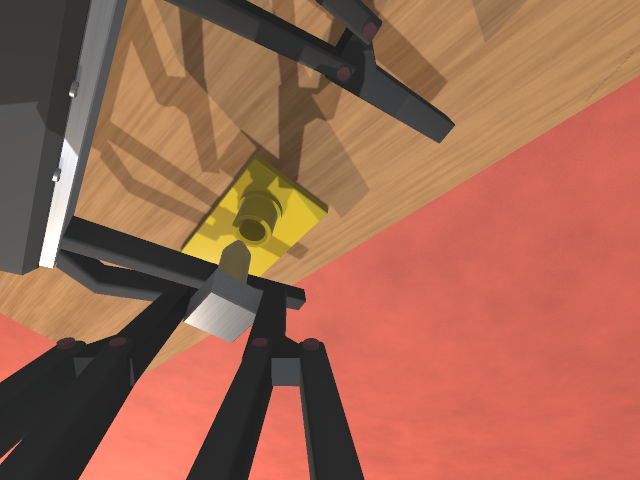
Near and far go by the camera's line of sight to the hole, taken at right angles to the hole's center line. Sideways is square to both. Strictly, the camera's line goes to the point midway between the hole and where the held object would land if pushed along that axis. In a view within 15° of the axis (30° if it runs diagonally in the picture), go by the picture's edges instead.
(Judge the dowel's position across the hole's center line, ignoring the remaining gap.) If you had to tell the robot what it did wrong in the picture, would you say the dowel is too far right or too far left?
I'd say it's too far left.

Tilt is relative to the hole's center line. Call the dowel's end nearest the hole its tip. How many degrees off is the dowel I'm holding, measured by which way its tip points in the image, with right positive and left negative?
-6°
